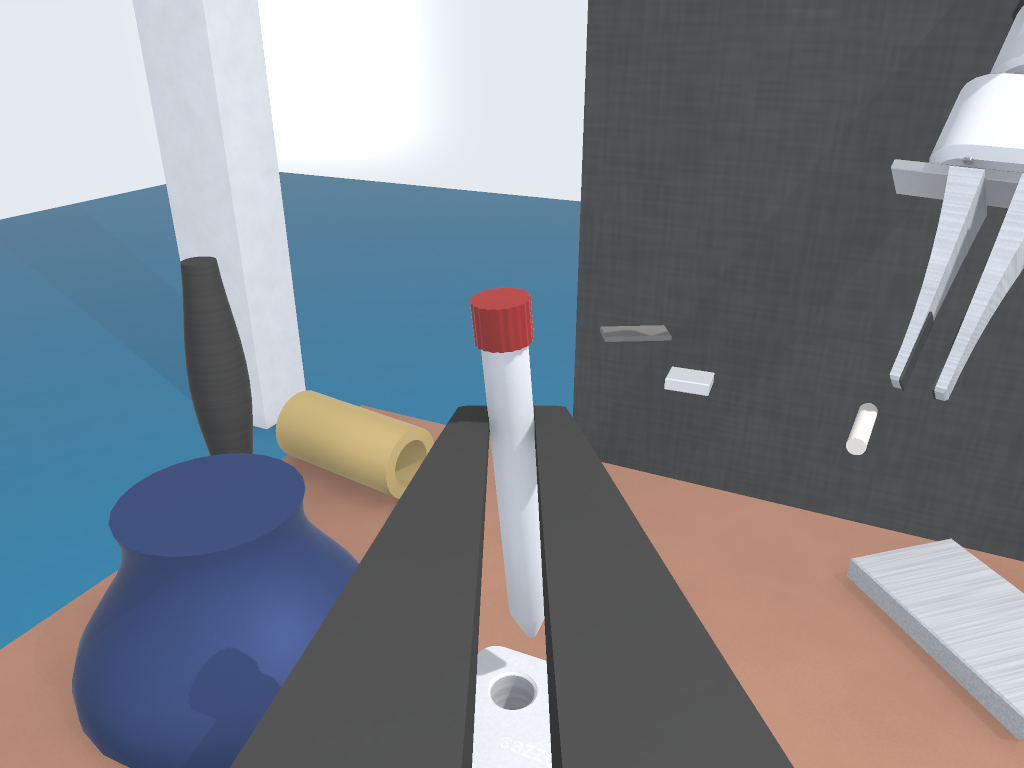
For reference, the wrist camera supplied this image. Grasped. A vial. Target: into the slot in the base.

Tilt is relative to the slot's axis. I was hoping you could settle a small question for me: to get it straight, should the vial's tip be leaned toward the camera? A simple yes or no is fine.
Yes
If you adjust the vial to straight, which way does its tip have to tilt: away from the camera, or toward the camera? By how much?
Toward the camera, 2 degrees
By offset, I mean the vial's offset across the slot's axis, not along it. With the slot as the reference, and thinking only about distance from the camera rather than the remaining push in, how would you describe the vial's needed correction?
Closer to the camera
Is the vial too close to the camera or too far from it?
Too far
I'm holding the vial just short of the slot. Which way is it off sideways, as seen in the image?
Right.
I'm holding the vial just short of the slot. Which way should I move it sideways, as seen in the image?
Left.
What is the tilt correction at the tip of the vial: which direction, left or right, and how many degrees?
Left, 5°
